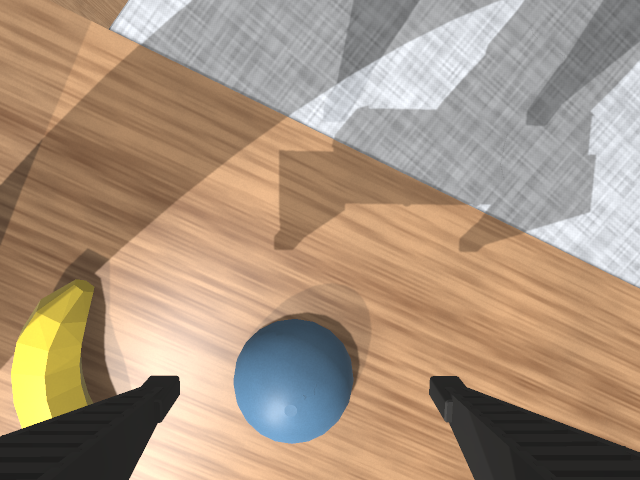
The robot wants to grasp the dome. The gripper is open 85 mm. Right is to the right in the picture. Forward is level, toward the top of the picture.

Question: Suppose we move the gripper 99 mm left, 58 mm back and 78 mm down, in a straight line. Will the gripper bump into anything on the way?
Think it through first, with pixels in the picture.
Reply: Path of the gripper's tip: (305, 385) to (134, 412)
Height above the table: 76 mm to -2 mm
After 76 mm, a finger hits the dome at (297, 409).
Answer: Yes

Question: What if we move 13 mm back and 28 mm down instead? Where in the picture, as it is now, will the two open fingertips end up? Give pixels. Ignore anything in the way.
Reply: (205, 379) and (406, 379)

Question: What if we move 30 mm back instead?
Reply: (184, 466) and (425, 465)
